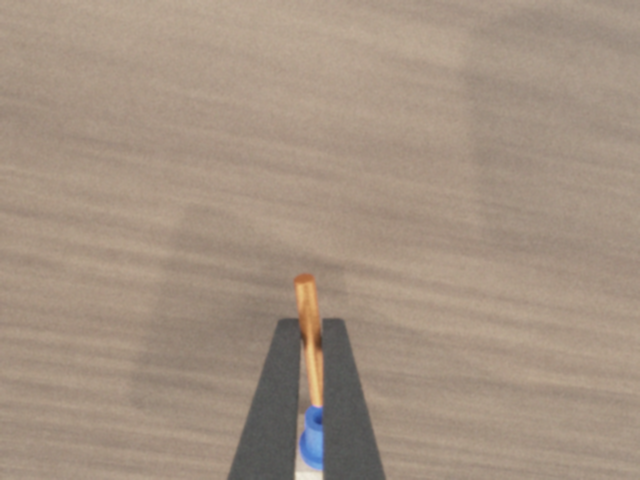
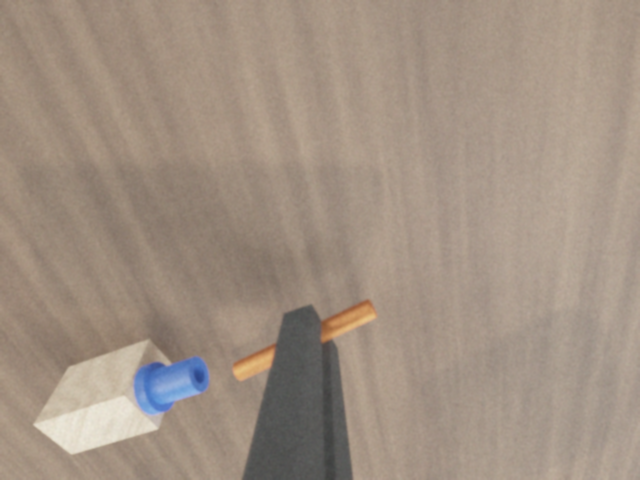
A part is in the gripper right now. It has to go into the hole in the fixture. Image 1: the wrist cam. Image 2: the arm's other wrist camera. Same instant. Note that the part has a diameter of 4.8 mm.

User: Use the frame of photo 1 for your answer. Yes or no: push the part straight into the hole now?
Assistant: No. Tilt the part's rear end 5° right and 5° to the near side, pivoting on its leading end. Shift the part 3.5 mm to the far side. Then slide it straight in.
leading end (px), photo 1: [320, 399]
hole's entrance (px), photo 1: [321, 417]
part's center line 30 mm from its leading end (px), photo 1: [307, 305]
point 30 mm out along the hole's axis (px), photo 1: [320, 340]
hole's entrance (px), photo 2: [199, 374]
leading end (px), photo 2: [237, 371]
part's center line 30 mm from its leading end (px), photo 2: [344, 321]
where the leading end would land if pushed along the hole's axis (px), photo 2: [195, 384]
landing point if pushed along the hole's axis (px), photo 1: [320, 428]
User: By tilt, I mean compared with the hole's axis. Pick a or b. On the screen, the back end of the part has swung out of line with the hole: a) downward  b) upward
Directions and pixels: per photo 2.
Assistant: b
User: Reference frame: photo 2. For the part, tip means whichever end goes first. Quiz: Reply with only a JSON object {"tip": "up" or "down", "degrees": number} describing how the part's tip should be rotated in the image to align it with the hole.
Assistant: {"tip": "up", "degrees": 7}
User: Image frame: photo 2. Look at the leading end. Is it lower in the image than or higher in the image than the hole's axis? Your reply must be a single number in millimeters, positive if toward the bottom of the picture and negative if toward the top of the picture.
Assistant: +2.3
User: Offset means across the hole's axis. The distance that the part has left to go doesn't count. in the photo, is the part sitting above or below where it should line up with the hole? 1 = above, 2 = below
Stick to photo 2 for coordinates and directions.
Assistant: 2
